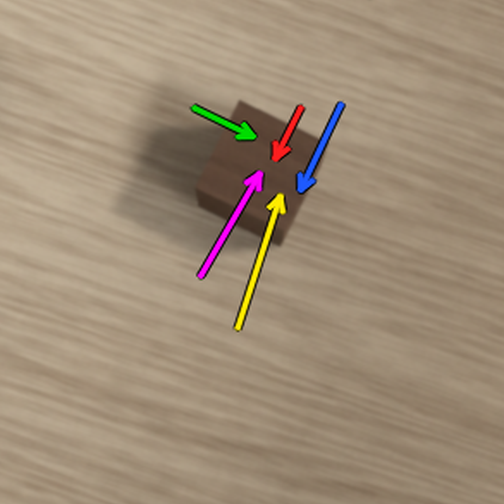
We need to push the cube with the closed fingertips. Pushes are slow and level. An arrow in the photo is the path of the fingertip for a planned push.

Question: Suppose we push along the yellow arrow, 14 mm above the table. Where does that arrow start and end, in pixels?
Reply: From (237, 328) to (280, 196)

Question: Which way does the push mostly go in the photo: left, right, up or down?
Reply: up

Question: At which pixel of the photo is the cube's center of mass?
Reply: (260, 176)

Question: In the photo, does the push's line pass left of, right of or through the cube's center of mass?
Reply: Right of it

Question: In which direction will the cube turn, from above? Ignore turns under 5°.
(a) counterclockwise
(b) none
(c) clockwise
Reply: a
